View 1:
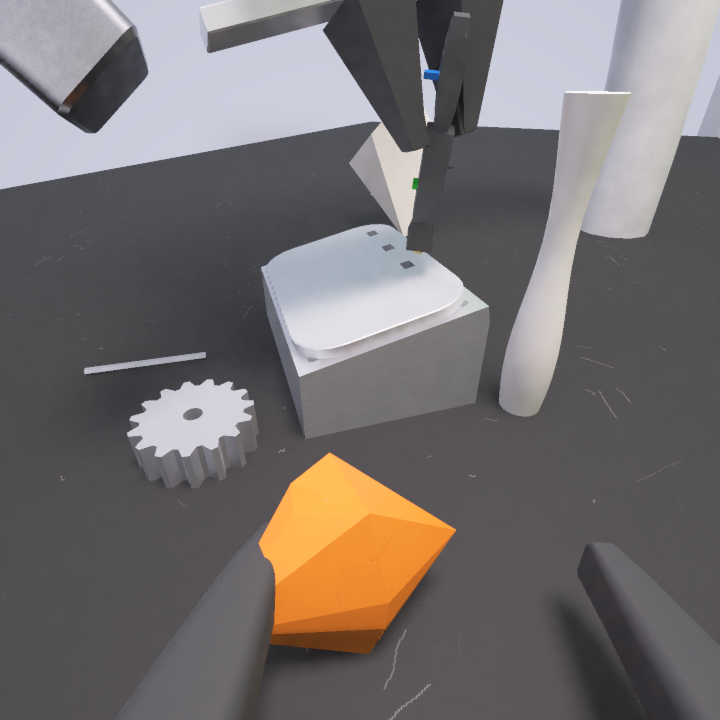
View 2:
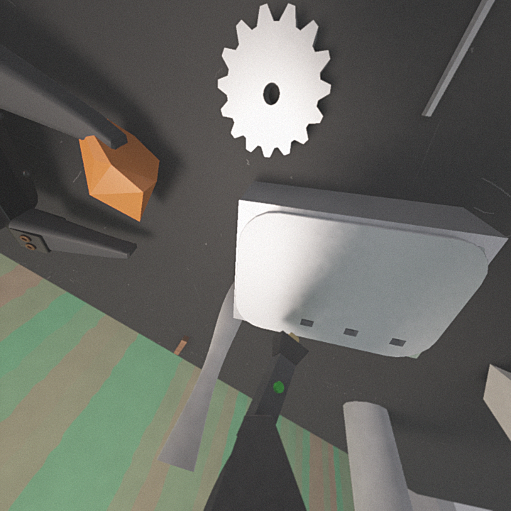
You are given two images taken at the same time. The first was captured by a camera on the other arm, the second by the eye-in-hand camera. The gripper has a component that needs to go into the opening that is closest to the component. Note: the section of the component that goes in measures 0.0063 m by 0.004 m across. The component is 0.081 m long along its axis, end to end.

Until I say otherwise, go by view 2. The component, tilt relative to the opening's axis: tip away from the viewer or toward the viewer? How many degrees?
toward, 9°
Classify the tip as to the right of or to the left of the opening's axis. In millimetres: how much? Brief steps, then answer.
Tip at (293, 335), opening at (306, 323)
Gap along the axis ≈ 8.0 mm
Pushed straight in, it lands at (293, 324)
Its miss has a component of 13.0 px to the left
Scale that way ≈ 1.74 px/mm
Offset = 13.0 / 1.74 = 7.5 mm
So: left, 7.5 mm
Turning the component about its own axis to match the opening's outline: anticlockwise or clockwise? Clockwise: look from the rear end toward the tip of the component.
anticlockwise
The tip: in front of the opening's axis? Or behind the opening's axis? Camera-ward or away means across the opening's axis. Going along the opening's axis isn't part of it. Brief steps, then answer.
View 2: tip at (293, 335), opening at (306, 323)
View 1: tip at (417, 250), opening at (407, 264)
Let g be the gap along the axis, d the offset away from view 2's camera, and s the offset to the right in view 2
s ≈ -7.5 mm
In view 2 it looks 6.8 mm out along the axis: 0.7 g + 0.72 d + 0.03 s = 6.8
In view 1 it looks 5.5 mm across the axis (right is positive): 0.86 d - 0.51 s = 5.5
Solving: g = 8.0 mm, d = 1.9 mm
So: behind
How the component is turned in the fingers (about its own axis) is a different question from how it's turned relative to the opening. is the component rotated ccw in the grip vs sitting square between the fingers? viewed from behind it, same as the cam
no
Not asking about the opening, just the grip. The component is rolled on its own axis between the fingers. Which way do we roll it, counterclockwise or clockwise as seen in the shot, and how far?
Counterclockwise, 31°
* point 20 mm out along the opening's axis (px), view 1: (400, 221)
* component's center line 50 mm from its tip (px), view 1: (440, 127)
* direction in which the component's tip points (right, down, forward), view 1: [-0.07, 0.66, 0.75]
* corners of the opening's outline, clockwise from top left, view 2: (301, 318), (314, 321), (312, 327), (299, 324)
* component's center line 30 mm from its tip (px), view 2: (271, 390)
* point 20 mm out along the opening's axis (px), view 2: (308, 352)
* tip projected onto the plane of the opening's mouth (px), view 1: (420, 267)
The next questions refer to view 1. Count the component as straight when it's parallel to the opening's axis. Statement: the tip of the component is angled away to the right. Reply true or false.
false
